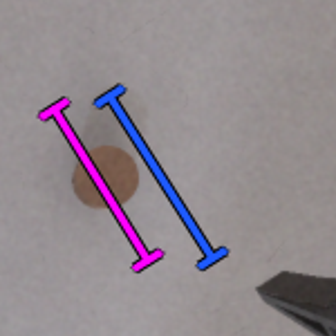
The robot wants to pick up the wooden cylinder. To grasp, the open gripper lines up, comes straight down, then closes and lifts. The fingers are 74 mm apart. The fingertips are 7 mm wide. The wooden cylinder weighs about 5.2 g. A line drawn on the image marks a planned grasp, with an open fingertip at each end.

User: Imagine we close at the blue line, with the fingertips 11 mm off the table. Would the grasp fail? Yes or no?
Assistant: Yes
